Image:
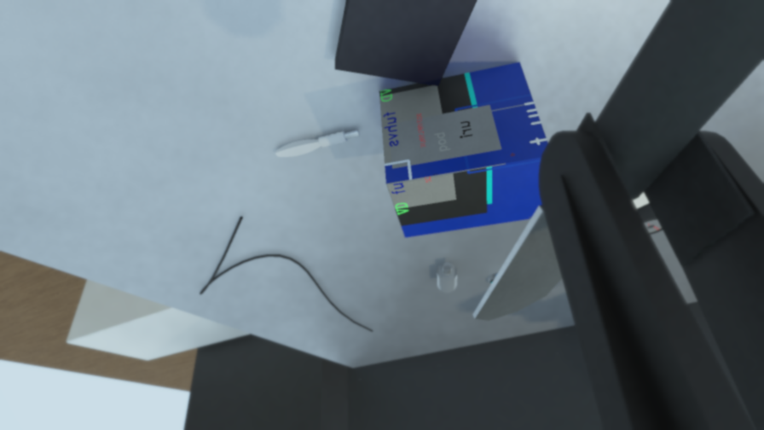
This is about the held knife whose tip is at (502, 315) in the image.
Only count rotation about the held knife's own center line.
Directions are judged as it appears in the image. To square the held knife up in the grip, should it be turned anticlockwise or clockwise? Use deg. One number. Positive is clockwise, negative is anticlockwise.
16

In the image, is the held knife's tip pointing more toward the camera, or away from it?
away

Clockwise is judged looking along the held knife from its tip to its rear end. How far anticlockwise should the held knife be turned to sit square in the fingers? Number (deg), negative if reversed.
16

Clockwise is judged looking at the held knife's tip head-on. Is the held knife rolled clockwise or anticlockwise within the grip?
clockwise
